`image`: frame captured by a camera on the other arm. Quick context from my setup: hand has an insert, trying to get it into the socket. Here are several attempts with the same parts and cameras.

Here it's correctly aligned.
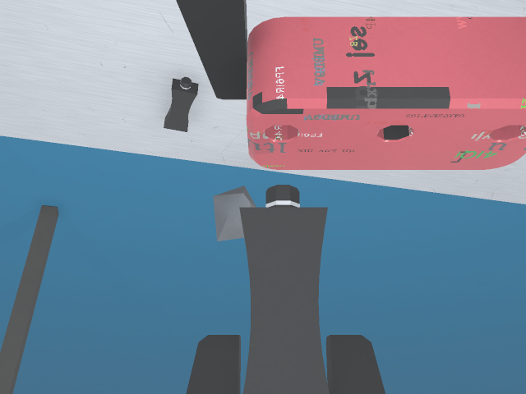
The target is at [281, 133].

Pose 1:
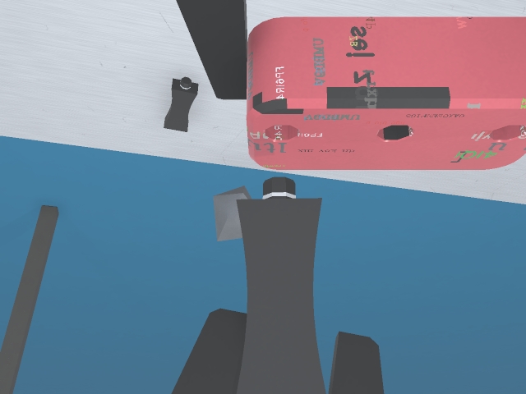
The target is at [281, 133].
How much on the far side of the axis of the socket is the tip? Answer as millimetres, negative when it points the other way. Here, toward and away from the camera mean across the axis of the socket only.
1.8
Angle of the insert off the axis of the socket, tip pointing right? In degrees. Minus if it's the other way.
0.0
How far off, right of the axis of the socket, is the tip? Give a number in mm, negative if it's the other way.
-0.6

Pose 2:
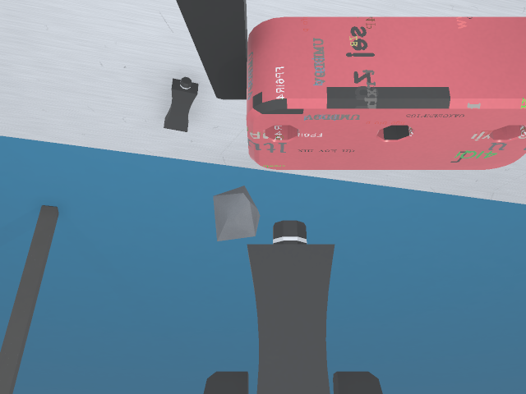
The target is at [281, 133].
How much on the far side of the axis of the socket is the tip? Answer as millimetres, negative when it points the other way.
3.1
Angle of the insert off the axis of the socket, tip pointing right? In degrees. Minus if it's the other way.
0.0
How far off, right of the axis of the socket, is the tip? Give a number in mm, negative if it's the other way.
1.3

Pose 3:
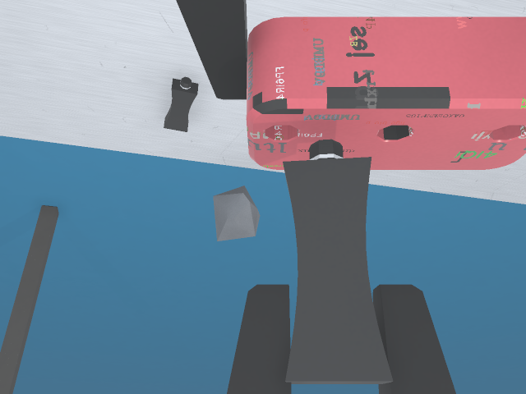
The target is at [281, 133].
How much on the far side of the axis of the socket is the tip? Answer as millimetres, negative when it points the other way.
-2.2
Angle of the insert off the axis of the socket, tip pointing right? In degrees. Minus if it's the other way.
0.0
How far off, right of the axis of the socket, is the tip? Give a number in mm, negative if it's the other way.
8.9

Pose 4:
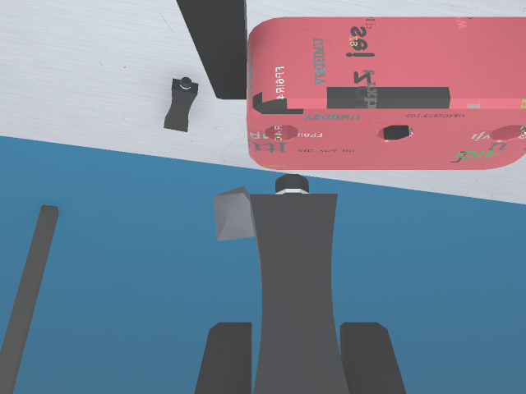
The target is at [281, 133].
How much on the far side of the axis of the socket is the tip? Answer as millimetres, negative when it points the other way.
-0.4
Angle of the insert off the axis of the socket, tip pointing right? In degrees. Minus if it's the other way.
-0.8
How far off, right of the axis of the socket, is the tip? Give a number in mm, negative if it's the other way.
1.8

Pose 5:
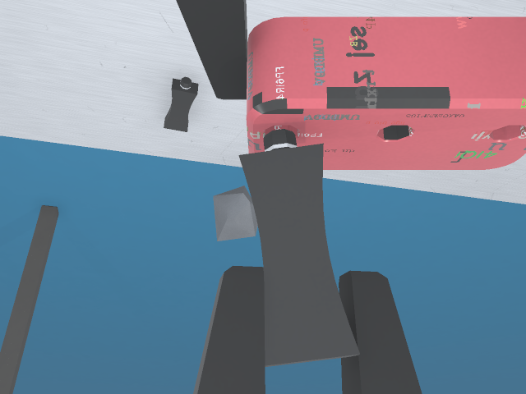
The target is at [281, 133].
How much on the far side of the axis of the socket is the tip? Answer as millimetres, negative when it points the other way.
-1.3
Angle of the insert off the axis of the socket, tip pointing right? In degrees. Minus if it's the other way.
-6.4
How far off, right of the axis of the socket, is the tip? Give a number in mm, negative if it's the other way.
-0.5

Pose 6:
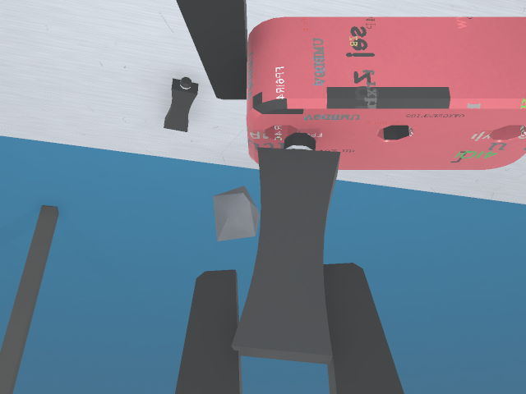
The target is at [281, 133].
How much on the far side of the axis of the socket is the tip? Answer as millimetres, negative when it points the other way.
2.1
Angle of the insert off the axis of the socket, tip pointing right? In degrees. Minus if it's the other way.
5.6
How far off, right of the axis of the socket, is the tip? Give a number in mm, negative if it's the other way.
3.9
